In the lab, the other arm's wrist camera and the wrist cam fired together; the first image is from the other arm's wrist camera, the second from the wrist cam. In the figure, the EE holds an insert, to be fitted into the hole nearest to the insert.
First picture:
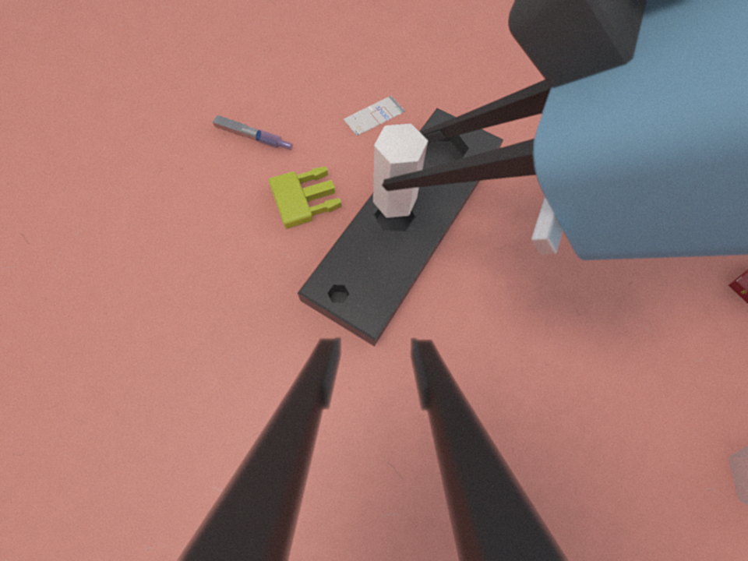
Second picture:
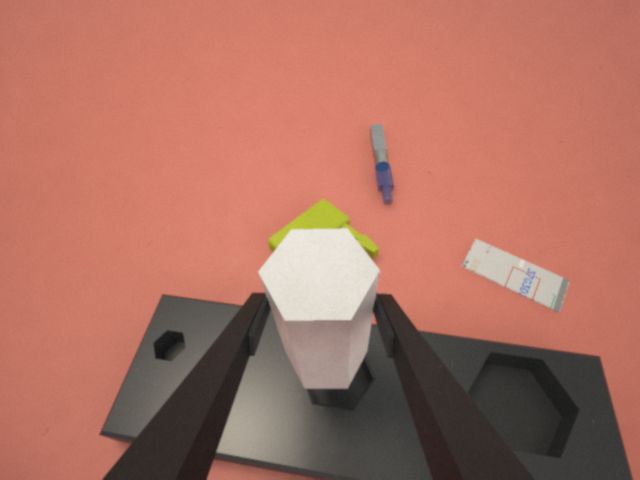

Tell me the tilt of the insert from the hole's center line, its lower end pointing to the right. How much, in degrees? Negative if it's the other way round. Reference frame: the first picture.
0.6
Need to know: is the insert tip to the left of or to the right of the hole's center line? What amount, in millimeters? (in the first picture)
left, 1 mm
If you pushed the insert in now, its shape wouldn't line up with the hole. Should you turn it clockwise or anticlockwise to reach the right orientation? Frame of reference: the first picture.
Turn it clockwise.
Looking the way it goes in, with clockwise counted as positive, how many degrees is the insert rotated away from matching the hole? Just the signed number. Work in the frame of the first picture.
-8.6
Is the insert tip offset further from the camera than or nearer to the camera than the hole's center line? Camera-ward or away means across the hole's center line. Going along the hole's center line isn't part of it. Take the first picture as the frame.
nearer
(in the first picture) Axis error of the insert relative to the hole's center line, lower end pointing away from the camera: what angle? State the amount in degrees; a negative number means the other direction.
1.3
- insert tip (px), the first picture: (395, 200)
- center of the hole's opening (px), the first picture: (394, 214)
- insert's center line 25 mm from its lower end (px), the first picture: (397, 176)
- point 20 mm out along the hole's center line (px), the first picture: (396, 197)
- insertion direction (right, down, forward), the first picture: [-0.02, 0.39, 0.92]
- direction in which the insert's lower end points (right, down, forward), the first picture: [-0.01, 0.37, 0.93]
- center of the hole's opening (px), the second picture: (337, 371)
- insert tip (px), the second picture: (326, 351)
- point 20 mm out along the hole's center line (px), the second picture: (337, 354)
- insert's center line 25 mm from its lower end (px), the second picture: (323, 322)
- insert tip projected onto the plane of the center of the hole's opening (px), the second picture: (326, 371)
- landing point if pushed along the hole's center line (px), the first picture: (392, 218)
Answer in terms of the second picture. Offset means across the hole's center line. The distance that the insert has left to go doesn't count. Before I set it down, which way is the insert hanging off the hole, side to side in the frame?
Left
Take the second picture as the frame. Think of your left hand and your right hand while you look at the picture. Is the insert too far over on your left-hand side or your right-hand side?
It's too far over on the left-hand side.
